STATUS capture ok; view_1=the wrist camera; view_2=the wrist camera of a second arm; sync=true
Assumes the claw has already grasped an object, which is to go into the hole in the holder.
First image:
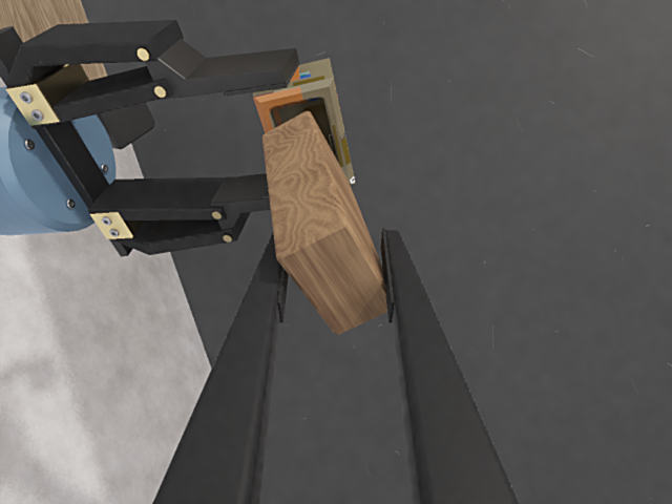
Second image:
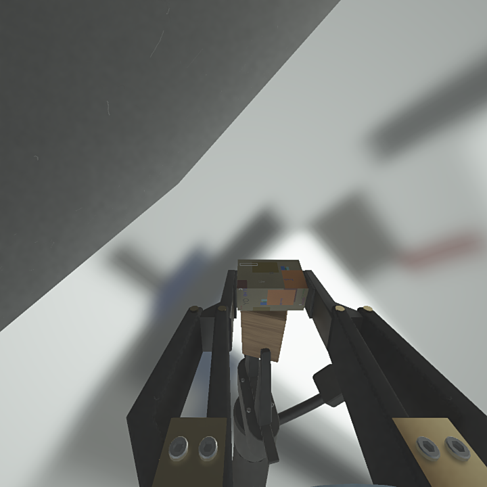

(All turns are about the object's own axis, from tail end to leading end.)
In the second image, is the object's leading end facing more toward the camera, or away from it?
Toward
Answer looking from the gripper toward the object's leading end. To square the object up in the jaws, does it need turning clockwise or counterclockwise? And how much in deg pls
26 degrees clockwise
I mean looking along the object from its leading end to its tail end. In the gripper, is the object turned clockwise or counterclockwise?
Clockwise
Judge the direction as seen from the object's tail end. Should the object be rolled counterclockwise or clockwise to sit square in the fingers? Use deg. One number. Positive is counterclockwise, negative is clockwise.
-26
